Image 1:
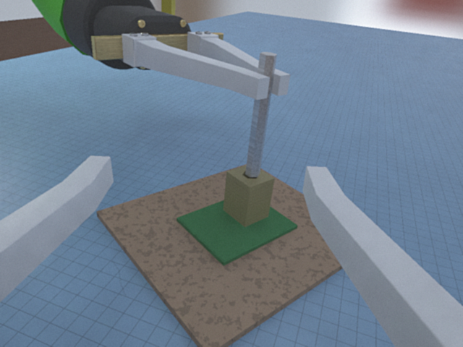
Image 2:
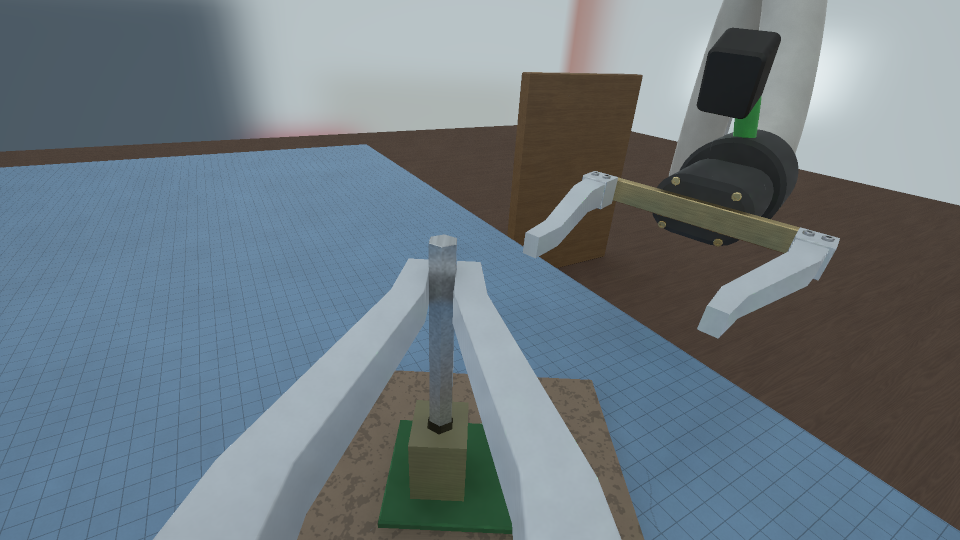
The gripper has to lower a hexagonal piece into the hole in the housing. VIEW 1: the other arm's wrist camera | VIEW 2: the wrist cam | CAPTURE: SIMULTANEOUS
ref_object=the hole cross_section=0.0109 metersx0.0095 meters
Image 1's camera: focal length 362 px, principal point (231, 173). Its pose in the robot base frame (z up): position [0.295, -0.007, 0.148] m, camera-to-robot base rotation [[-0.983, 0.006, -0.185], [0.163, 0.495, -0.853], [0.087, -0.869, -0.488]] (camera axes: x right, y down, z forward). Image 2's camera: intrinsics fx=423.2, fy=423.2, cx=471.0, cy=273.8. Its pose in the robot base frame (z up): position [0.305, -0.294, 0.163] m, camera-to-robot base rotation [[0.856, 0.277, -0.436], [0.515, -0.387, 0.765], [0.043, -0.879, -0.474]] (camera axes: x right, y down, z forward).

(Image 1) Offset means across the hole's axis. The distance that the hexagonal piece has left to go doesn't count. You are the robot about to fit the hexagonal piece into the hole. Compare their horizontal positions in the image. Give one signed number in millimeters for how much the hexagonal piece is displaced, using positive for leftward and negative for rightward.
-1 mm

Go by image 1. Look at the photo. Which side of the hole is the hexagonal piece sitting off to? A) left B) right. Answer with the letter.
B

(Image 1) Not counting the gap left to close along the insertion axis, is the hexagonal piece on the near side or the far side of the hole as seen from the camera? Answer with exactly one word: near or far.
near

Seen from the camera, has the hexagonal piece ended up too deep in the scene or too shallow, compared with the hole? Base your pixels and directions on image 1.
Too shallow

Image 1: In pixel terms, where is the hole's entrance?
(250, 174)

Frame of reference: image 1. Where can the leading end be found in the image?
(252, 174)

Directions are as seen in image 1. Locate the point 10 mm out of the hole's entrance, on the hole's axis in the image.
(252, 160)

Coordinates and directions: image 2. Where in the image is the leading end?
(440, 416)

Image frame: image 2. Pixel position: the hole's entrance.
(440, 423)

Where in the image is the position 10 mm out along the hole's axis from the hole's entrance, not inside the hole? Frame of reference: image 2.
(440, 403)

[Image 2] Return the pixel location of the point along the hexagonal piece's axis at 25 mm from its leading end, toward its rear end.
(441, 365)

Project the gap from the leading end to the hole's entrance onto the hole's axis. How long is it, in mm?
1 mm

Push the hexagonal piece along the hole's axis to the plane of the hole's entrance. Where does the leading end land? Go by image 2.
(440, 419)

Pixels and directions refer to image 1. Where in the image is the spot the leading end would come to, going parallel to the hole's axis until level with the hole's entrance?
(252, 176)

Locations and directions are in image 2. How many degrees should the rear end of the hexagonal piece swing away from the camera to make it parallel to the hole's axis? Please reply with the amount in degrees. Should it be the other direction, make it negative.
0

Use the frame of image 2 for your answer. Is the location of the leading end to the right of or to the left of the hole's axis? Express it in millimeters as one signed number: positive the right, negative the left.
0
